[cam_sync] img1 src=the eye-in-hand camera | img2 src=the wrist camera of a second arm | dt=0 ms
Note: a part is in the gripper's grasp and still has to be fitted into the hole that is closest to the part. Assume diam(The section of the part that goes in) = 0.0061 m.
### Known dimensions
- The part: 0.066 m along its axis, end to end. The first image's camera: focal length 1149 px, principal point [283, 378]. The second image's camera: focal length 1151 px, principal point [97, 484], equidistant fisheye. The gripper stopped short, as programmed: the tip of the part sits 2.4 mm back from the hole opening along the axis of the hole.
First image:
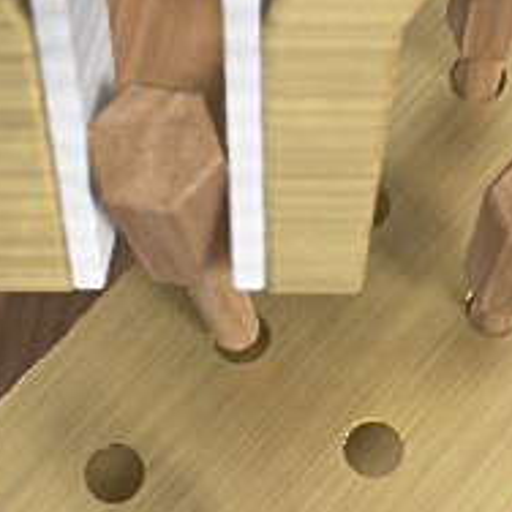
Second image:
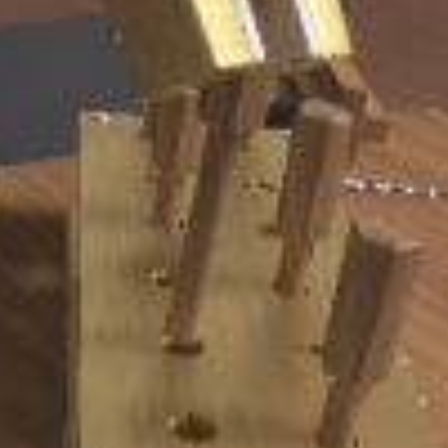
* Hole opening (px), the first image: [241, 335]
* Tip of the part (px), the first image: [236, 327]
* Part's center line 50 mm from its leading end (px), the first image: [180, 210]
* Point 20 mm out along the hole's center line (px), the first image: [226, 287]
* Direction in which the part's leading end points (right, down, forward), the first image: [0.06, 0.17, 0.98]
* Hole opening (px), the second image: [182, 344]
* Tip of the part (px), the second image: [181, 333]
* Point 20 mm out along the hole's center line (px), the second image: [198, 244]
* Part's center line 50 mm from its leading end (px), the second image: [239, 69]
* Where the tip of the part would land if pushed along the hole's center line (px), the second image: [179, 344]
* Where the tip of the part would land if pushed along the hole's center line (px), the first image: [237, 332]

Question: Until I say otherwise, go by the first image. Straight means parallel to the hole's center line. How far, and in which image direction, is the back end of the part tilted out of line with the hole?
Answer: 2° to the left

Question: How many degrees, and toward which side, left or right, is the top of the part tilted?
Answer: 2 degrees, left

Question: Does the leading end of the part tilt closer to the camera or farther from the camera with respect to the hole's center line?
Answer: Farther

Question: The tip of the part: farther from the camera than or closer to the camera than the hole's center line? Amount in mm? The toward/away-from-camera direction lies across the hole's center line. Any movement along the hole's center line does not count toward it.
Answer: 0 mm

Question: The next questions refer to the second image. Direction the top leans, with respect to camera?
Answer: Toward the camera.

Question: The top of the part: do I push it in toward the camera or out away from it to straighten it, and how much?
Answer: Out away from the camera, 3 degrees
